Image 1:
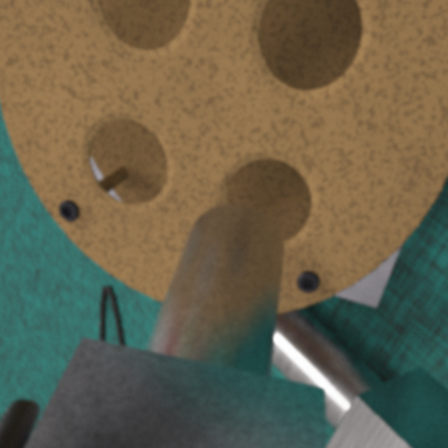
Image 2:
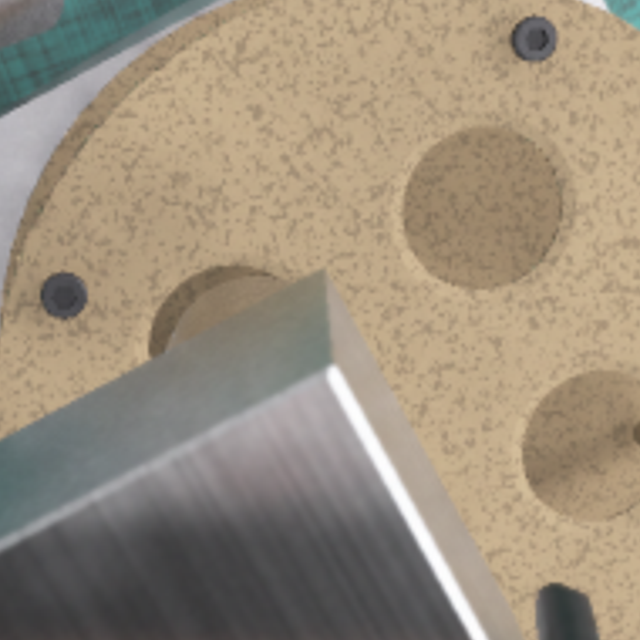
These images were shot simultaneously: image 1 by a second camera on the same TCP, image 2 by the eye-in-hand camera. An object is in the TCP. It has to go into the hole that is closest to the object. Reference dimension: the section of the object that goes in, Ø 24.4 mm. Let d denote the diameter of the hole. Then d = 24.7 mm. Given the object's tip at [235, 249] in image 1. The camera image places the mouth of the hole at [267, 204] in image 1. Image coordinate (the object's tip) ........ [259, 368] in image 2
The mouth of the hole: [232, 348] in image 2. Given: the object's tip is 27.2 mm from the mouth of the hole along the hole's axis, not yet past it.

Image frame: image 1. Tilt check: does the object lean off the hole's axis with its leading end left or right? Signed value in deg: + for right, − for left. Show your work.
Leading end at [235, 249]
50 mm back along its center line: [203, 384]
If it were straight, that would be at [166, 357]
The difference has a component of 35.2 px right
At about 5.29 px/mm, that's 35.2 / 5.29 = 6.7 mm
Its back end leans asin(6.7 / 50) = 8° that way, so its leading end points left
Answer: -8
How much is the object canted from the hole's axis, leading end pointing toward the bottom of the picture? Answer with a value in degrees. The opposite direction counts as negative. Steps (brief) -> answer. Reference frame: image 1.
Leading end at [235, 249]
50 mm back along its center line: [203, 384]
If it were straight, that would be at [166, 357]
The difference has a component of 23.6 px toward the bottom of the picture
At about 4.49 px/mm, that's 23.6 / 4.49 = 5.3 mm
Its back end leans asin(5.3 / 50) = 6° that way, so its leading end points toward the top of the picture
Answer: -6
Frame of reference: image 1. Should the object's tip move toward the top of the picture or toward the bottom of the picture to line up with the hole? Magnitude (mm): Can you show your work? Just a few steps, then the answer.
Leading end at [235, 249], hole at [267, 204]
Gap along the axis ≈ 27.2 mm
Pushed straight in, it lands at [258, 212]
Its miss has a component of 9.5 px toward the bottom of the picture
Scale that way ≈ 3.44 px/mm
Offset = 9.5 / 3.44 = 2.8 mm
Answer: Up, 2.8 mm
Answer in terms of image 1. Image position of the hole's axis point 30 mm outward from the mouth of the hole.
[241, 244]
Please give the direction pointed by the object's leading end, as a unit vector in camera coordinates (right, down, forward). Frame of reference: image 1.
[0.15, -0.64, 0.75]
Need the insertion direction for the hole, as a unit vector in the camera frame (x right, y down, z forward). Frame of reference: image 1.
[0.28, -0.54, 0.79]
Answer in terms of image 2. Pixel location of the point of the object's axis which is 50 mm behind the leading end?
[246, 489]
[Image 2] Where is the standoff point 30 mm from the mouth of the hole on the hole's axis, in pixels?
[262, 400]
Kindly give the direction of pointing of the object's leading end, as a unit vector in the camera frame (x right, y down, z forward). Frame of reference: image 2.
[0.00, -0.22, 0.98]
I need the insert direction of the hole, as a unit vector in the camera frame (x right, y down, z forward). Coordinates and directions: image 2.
[-0.17, -0.21, 0.96]
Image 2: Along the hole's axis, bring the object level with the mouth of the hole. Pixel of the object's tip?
[233, 324]
